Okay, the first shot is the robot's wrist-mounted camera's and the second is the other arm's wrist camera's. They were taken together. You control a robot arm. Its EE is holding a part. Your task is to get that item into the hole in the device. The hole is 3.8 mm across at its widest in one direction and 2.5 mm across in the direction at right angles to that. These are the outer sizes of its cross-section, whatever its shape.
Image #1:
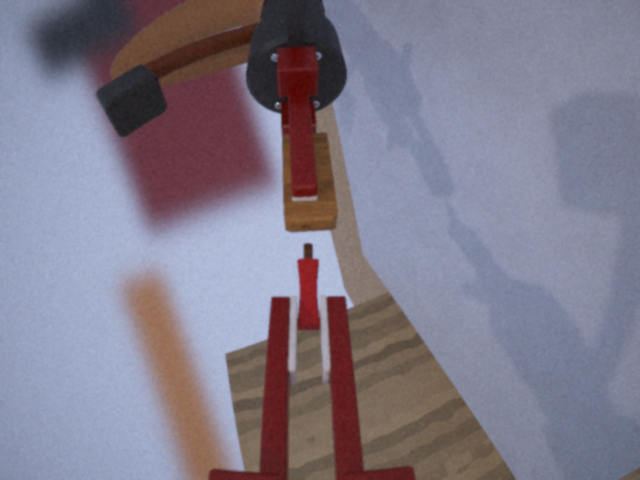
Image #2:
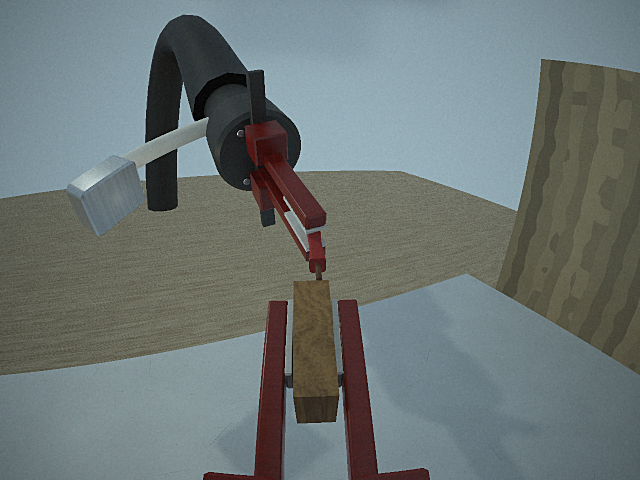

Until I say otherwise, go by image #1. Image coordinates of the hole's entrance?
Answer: (306, 226)
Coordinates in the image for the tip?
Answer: (308, 244)
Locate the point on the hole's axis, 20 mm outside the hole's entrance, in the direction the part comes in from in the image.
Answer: (310, 275)
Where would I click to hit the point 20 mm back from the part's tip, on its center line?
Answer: (308, 293)
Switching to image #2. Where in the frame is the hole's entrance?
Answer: (311, 292)
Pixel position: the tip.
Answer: (319, 280)
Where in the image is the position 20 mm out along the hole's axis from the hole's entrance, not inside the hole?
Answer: (310, 256)
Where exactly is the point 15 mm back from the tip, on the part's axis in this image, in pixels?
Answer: (316, 253)
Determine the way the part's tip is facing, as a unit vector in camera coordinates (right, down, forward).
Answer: [0.09, 0.66, -0.74]
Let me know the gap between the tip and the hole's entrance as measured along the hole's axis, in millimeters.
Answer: 6
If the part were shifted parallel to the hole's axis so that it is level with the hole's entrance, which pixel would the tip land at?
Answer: (320, 292)
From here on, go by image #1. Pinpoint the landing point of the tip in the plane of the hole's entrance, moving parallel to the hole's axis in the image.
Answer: (307, 231)
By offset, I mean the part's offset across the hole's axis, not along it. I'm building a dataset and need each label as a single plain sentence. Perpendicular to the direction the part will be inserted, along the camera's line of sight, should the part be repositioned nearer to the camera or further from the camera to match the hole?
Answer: It should be repositioned nearer to the camera.
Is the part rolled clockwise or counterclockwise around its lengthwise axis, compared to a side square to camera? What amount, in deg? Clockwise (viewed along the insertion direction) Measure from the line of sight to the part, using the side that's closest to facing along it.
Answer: Unclear from this view: probably between 7° clockwise and 40° counterclockwise. A closer look or another angle would help.
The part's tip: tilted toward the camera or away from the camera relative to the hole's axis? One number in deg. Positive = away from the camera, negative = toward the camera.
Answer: +2
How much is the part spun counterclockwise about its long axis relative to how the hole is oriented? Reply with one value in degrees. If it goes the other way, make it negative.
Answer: 0
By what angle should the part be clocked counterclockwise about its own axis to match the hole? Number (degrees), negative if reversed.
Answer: 0
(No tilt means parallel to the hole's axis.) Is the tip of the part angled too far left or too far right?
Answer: Too far right
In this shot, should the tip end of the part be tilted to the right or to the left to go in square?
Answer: It should be tilted to the left.
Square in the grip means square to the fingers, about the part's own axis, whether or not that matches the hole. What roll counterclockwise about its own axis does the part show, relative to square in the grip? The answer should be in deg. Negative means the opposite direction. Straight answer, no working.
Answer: 0
